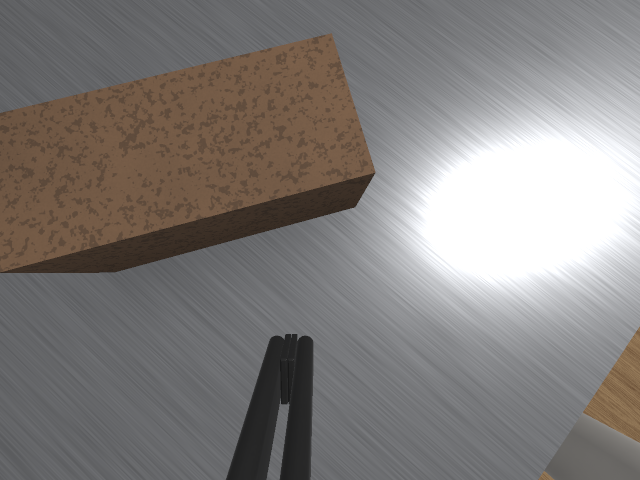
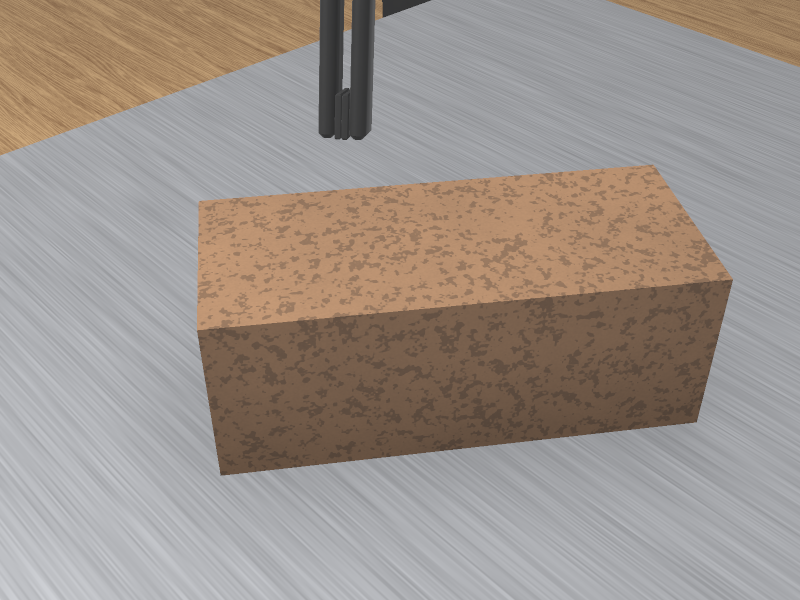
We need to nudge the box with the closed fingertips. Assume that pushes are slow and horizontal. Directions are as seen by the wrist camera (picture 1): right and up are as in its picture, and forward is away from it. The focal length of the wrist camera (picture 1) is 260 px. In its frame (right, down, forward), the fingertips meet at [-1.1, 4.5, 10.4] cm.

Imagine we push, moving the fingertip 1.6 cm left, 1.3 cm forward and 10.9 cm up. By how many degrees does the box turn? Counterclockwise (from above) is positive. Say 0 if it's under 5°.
41
